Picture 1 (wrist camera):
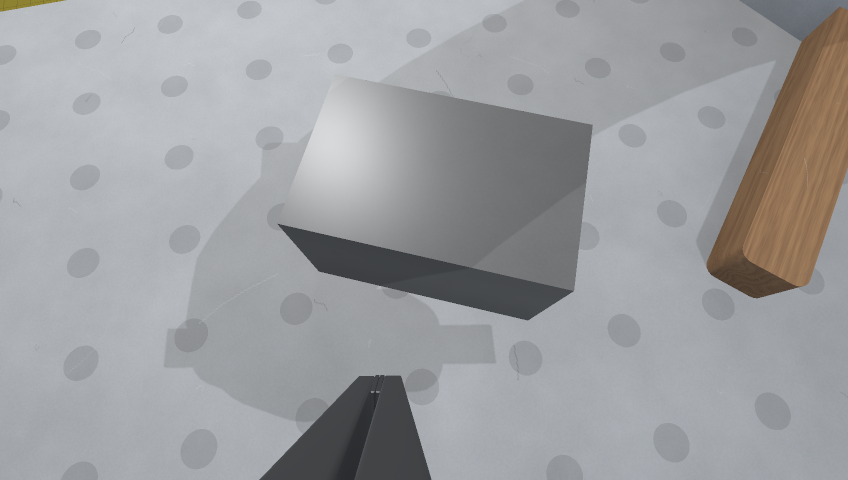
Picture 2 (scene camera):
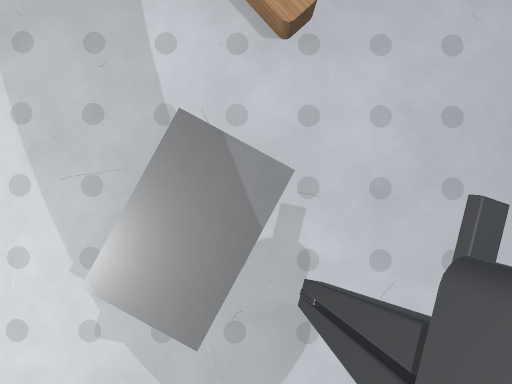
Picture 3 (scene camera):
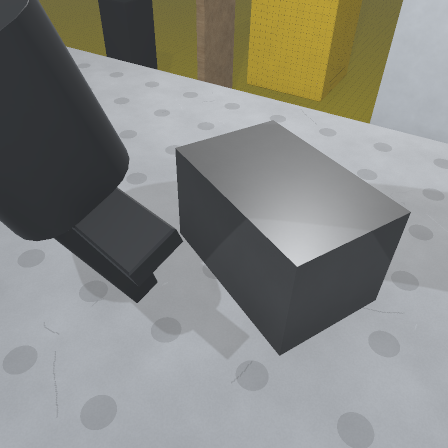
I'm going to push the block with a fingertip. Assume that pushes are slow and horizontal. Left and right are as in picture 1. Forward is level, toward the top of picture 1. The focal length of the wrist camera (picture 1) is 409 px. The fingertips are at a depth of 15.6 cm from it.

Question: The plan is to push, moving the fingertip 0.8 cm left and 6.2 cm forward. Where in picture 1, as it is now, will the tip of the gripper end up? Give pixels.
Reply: [366, 239]

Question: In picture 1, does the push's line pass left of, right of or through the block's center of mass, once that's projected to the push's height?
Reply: Left of it

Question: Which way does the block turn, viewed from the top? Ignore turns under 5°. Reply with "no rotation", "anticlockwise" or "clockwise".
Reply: clockwise

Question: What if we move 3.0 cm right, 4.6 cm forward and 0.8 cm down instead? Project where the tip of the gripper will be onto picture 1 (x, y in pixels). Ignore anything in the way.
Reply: [454, 279]

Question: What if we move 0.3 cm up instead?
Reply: [379, 392]
